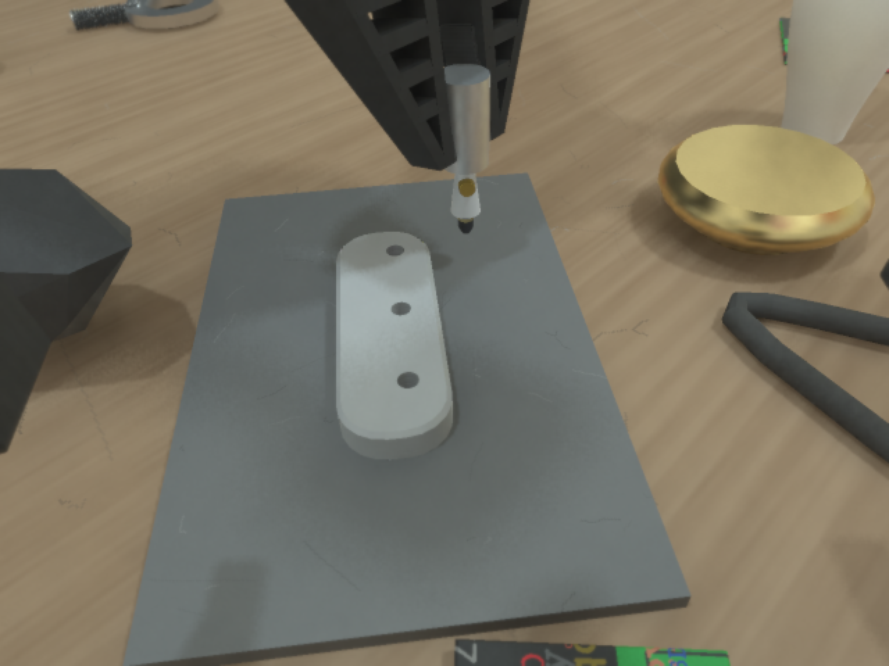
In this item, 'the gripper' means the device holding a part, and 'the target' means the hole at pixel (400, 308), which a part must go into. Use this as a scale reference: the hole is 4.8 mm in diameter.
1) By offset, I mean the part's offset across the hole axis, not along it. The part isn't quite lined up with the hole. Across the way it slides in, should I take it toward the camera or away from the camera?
toward
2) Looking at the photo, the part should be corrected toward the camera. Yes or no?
Yes
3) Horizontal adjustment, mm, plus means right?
-17.2 mm
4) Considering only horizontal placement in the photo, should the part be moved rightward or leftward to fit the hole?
It should be moved leftward.
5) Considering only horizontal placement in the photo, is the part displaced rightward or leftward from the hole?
It's displaced rightward.
